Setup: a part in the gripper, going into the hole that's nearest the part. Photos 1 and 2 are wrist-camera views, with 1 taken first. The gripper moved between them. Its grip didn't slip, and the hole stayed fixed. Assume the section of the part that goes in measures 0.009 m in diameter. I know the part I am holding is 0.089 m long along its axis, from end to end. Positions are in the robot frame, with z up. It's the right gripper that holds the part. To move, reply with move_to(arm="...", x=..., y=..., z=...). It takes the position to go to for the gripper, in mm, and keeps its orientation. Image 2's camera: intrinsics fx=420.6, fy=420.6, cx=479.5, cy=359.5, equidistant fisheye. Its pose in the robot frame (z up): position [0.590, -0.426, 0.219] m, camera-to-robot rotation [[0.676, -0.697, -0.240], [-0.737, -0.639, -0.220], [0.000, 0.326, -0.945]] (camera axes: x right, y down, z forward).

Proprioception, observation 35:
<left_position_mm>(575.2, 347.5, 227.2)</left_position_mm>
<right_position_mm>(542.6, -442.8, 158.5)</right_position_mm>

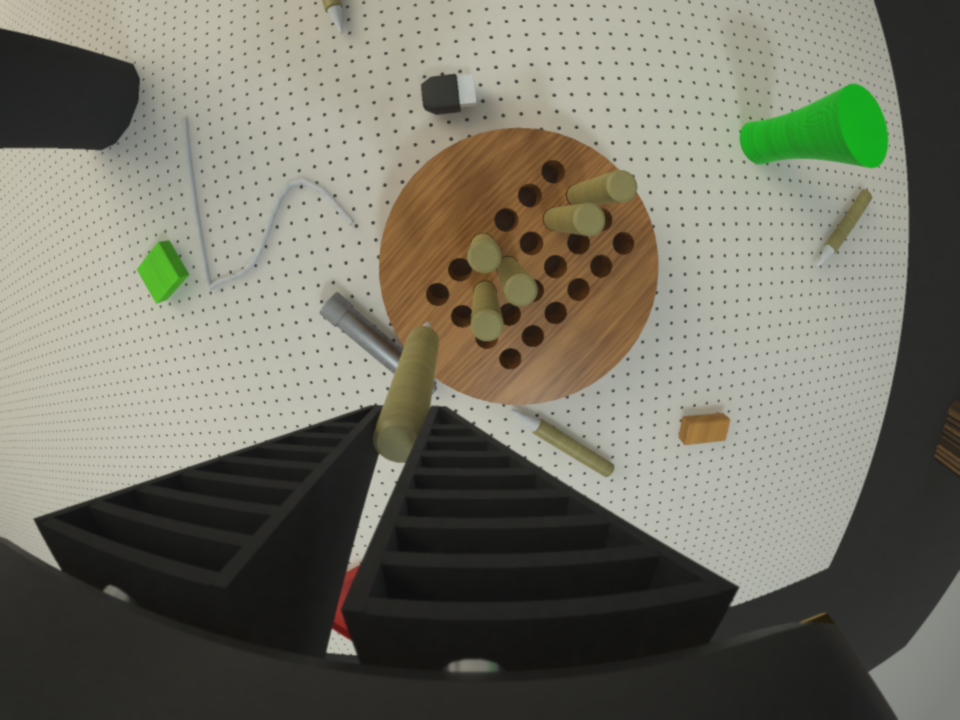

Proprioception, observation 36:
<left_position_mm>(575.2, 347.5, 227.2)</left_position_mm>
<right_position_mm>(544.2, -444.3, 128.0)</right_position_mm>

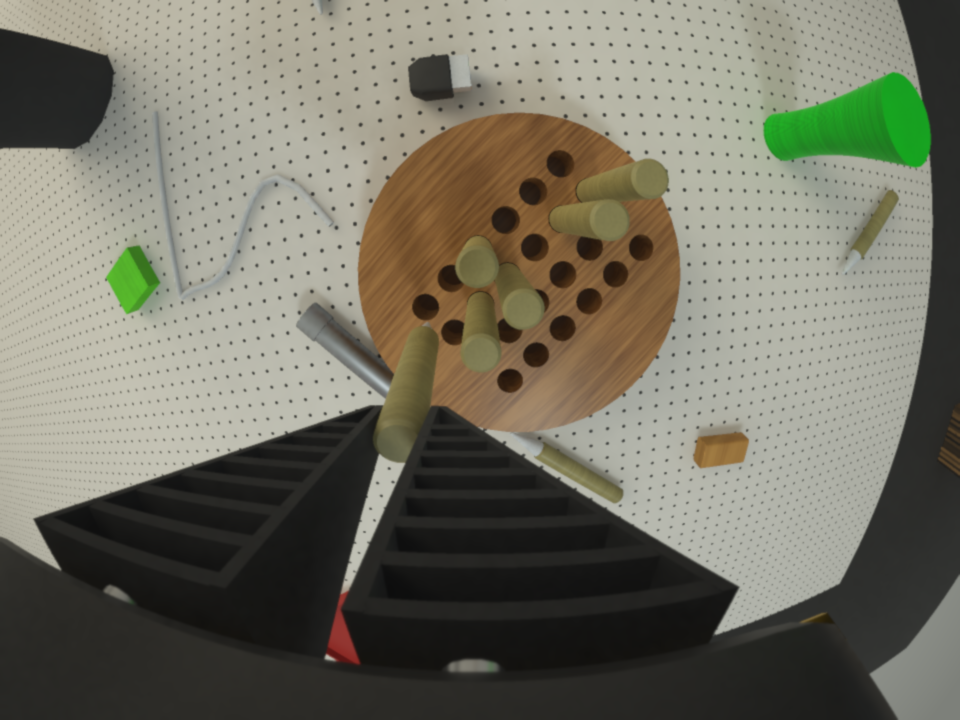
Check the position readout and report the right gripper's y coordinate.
-444.3 mm
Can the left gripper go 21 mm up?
move_to(arm="left", x=575.2, y=347.5, z=248.2)
